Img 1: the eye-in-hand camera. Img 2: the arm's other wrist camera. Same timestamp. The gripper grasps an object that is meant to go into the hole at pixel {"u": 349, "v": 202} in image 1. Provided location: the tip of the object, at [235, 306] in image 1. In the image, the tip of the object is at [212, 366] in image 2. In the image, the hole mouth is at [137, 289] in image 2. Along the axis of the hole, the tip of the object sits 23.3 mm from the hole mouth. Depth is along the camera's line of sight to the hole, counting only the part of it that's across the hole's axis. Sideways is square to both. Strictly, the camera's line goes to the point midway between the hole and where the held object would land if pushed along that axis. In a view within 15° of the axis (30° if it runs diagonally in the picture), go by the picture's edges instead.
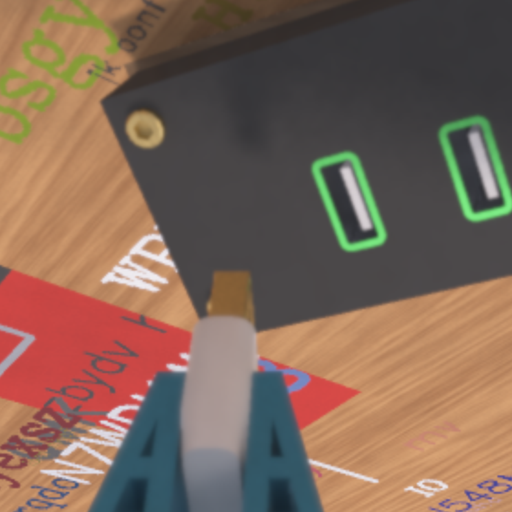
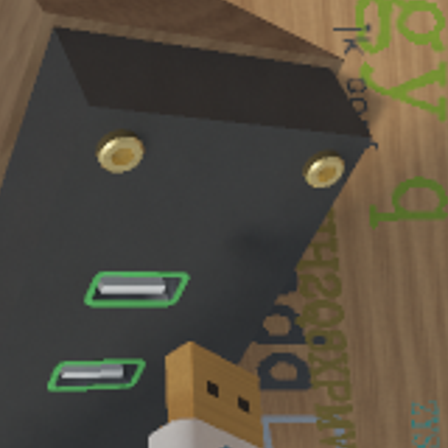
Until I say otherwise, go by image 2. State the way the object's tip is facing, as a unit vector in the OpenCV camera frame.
[-0.11, -0.86, 0.50]
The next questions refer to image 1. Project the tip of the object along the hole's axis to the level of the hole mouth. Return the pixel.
[283, 232]
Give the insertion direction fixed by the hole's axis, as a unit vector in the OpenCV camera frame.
[0.22, -0.50, 0.84]
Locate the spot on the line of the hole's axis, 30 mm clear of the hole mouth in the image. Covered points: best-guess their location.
[295, 299]
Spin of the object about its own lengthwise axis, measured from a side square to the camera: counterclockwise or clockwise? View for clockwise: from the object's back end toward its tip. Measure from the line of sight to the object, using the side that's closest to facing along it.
counterclockwise
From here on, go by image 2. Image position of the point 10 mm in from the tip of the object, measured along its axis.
[217, 435]
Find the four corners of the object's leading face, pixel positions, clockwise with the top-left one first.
[164, 355], [190, 339], [259, 376], [234, 390]
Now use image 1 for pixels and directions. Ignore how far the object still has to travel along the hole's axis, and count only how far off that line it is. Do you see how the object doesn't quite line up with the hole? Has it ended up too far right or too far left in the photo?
It's ended up too far left.
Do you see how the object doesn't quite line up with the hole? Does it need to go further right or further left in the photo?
It needs to go further right.
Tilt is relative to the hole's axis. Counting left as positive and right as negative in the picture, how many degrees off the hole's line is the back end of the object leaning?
-17°
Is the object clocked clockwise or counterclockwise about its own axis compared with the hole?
clockwise
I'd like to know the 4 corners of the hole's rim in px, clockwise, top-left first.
[318, 167], [350, 158], [380, 237], [348, 245]
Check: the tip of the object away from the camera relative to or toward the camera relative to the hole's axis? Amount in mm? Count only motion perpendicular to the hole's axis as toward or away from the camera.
away, 9.7 mm
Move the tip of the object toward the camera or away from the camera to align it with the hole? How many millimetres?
toward, 9.7 mm
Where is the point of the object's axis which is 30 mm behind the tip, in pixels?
[216, 482]
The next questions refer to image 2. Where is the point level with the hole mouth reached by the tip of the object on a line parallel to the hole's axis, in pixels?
[152, 230]
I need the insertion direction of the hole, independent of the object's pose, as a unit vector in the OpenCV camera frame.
[-0.40, -0.80, 0.45]
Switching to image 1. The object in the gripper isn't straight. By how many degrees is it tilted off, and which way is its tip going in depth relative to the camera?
5°, tip toward the camera
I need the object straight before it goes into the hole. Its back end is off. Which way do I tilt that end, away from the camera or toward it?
Toward the camera.
